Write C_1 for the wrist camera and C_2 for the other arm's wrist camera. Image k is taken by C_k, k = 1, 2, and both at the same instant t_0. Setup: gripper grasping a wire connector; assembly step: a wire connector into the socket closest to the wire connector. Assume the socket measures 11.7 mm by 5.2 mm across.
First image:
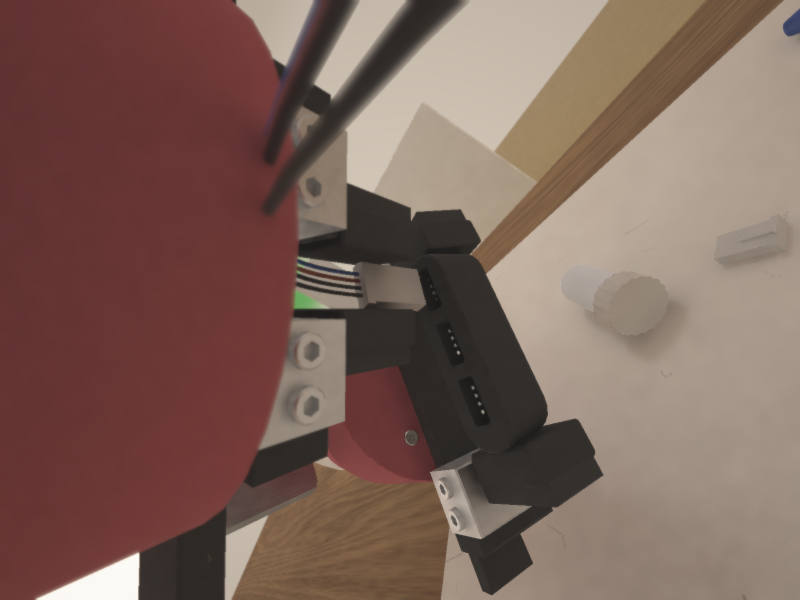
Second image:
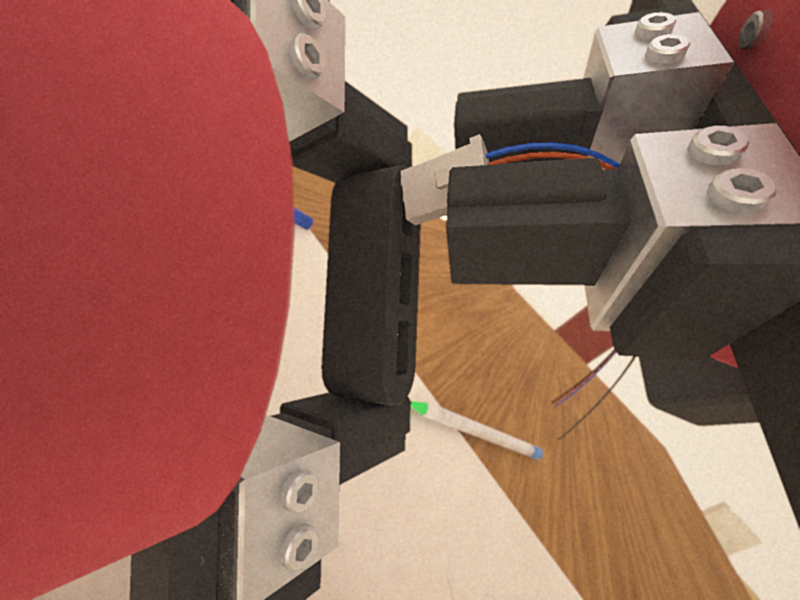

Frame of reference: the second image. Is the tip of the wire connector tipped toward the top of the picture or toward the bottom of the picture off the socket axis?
Down

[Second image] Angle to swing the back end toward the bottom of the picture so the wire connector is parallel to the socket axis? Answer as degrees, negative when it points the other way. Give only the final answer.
9
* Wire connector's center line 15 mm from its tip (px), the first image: (369, 285)
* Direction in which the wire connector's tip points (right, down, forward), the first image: [0.84, 0.06, 0.54]
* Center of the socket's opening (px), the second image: (408, 210)
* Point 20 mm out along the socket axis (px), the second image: (500, 197)
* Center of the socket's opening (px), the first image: (428, 289)

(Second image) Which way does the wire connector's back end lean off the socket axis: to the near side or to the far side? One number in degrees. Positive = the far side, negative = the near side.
3

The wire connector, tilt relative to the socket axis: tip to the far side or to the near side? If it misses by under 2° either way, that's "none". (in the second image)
Near side

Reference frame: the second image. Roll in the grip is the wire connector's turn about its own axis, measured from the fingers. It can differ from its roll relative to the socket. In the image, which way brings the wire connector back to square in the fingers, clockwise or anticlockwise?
clockwise

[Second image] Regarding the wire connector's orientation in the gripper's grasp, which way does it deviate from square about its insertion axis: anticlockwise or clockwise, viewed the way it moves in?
Anticlockwise
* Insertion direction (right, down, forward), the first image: [0.79, -0.09, 0.61]
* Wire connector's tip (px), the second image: (407, 198)
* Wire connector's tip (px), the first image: (417, 290)
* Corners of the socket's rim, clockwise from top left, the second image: (404, 179), (414, 189), (412, 238), (401, 232)

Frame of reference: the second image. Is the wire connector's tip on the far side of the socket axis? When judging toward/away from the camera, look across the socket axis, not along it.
No

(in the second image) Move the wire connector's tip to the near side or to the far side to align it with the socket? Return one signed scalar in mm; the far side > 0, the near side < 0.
2

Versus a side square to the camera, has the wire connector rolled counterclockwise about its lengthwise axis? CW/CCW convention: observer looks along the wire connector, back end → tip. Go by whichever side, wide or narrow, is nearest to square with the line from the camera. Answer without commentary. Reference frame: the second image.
No
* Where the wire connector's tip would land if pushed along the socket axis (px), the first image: (420, 290)
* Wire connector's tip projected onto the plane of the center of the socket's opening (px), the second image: (402, 199)

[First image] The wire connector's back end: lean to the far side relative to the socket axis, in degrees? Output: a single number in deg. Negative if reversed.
5

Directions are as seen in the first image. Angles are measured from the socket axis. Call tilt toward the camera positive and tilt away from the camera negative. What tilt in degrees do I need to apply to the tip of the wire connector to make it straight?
-5°
